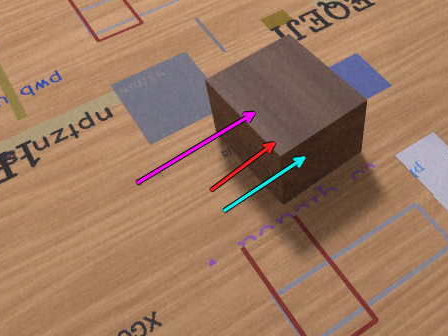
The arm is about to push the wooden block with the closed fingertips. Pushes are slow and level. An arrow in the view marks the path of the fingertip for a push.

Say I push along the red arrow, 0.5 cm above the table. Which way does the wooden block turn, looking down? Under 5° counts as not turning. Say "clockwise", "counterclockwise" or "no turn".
no turn
